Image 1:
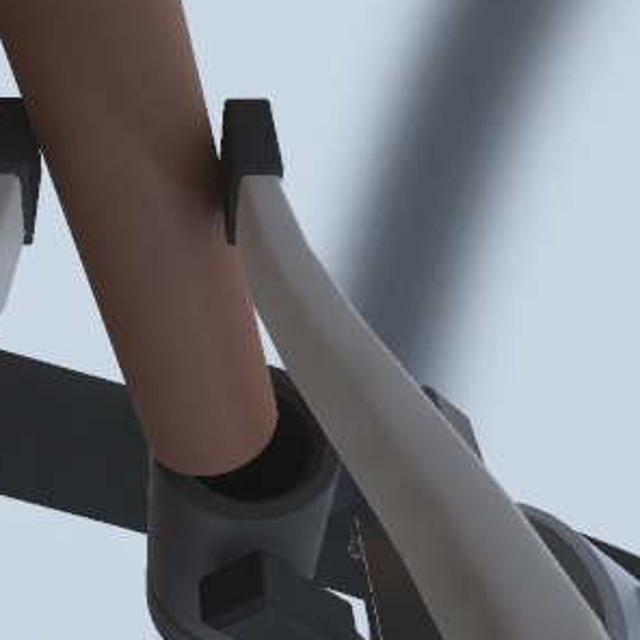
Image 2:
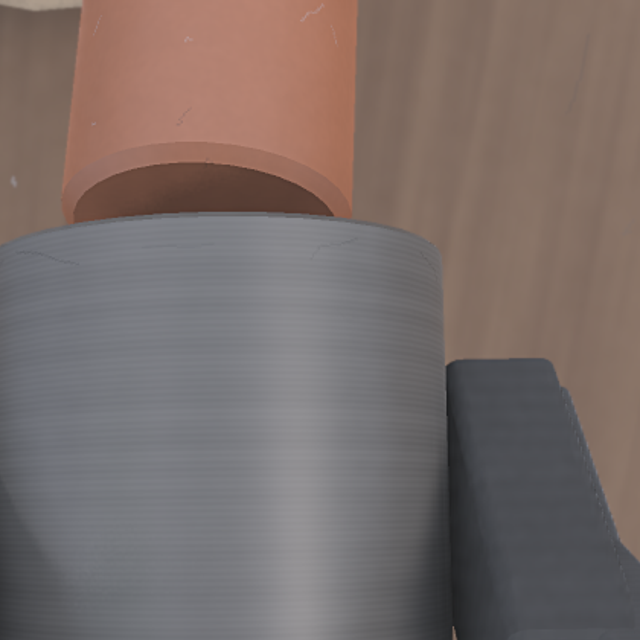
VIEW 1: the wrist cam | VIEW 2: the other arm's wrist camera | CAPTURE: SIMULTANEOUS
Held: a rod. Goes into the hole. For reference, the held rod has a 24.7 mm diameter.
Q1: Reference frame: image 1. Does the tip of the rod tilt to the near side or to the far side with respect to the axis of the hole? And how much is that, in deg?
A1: 2 degrees to the near side
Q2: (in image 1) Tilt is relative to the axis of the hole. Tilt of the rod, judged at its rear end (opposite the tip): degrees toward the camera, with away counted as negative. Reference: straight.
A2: -2°
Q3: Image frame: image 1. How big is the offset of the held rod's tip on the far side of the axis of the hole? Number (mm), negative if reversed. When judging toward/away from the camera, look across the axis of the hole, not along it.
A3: -1.7
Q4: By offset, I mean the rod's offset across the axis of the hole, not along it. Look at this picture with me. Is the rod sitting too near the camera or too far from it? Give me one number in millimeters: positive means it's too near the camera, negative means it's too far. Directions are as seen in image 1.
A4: +1.7 mm
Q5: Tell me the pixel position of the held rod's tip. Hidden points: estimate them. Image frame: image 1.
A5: (211, 422)
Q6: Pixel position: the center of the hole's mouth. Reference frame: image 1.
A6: (246, 434)
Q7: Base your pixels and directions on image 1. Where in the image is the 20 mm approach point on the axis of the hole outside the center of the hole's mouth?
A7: (255, 364)
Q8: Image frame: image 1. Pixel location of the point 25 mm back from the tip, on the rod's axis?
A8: (182, 325)
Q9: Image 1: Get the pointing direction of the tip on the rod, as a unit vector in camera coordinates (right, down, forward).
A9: [0.23, 0.81, 0.54]
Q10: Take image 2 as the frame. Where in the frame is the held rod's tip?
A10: (205, 229)
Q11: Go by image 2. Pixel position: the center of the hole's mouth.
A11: (211, 263)
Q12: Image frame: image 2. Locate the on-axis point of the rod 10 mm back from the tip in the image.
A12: (212, 126)
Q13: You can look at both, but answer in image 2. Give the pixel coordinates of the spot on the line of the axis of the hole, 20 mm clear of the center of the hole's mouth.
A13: (207, 18)
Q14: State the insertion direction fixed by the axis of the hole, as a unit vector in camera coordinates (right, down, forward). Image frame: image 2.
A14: [0.01, 1.00, -0.08]
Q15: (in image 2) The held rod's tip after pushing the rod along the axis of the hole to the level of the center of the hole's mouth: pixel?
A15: (205, 279)
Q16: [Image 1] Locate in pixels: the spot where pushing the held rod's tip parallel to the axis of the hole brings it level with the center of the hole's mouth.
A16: (210, 436)
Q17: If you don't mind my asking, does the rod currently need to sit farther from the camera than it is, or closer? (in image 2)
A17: closer
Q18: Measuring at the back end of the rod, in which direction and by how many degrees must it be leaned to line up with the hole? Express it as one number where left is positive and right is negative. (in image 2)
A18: +4°
